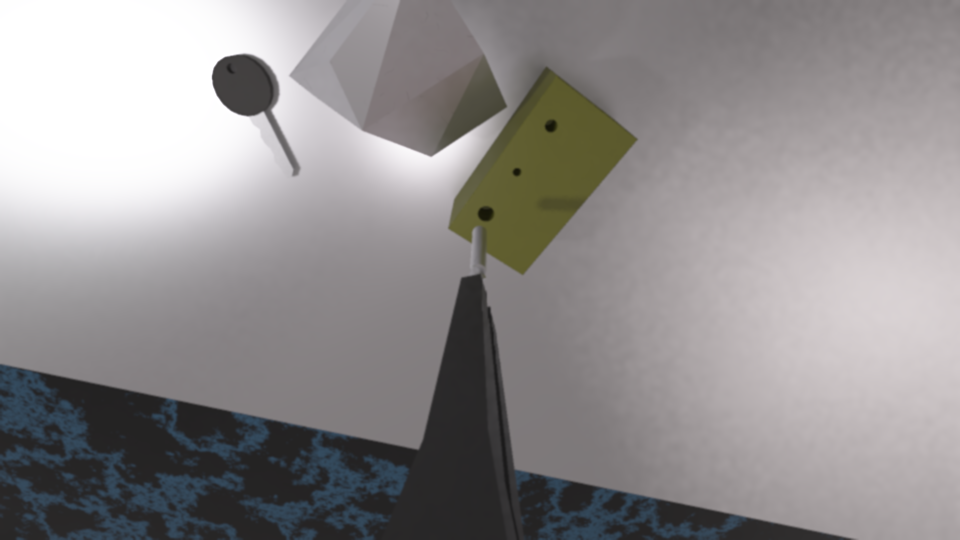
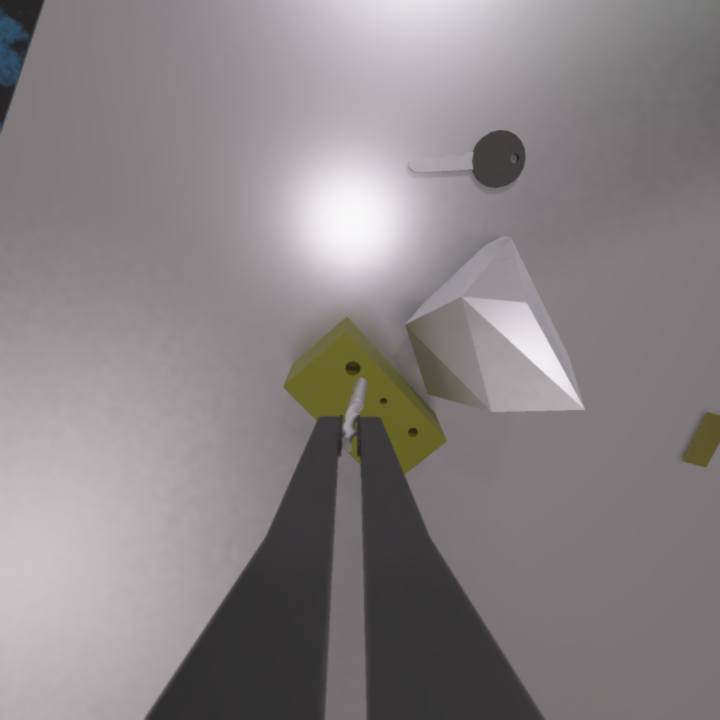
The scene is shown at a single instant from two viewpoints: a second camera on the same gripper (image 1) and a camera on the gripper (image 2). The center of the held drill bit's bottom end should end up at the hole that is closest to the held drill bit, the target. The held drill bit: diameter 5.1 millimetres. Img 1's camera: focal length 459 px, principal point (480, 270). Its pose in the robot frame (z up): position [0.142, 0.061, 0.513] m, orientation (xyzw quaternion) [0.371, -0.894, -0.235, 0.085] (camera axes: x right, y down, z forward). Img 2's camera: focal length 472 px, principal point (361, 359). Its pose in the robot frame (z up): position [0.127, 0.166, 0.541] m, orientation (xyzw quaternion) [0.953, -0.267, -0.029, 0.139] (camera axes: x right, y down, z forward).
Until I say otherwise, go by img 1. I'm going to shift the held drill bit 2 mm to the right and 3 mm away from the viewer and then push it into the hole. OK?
Not yet. Swing the held drill bit's tail end 5° toward the viewer, pivoting on its leading end. Then make that move, and slide it straight in.

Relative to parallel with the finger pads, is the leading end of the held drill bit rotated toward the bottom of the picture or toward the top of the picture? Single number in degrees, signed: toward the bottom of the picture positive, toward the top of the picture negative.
-5
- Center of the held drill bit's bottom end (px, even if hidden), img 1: (479, 231)
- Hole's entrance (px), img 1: (486, 213)
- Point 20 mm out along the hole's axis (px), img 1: (485, 234)
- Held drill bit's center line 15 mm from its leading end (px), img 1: (478, 254)
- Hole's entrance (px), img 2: (352, 368)
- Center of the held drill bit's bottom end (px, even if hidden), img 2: (361, 383)
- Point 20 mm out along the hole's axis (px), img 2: (352, 383)
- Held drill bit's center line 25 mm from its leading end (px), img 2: (355, 405)
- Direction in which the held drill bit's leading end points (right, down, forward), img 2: [0.07, -0.26, 0.96]
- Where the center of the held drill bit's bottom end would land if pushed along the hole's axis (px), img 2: (360, 366)
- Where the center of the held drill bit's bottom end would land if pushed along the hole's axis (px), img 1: (481, 207)

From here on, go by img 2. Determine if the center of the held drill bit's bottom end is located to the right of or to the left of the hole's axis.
Right

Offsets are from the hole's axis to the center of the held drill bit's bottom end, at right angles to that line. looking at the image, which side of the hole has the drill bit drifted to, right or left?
right
